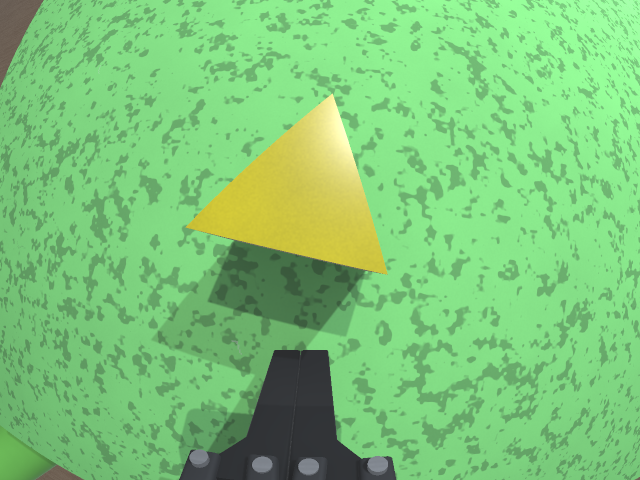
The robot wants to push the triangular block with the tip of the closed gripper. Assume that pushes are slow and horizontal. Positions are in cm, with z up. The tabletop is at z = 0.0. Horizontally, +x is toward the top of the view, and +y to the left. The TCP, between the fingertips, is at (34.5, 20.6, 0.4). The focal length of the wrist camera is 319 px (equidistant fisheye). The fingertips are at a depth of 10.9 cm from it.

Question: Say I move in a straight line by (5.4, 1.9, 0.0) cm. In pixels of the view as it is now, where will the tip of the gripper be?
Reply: (250, 225)

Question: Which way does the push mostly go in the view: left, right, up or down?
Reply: up

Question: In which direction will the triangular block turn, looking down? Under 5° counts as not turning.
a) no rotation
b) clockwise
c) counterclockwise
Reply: b
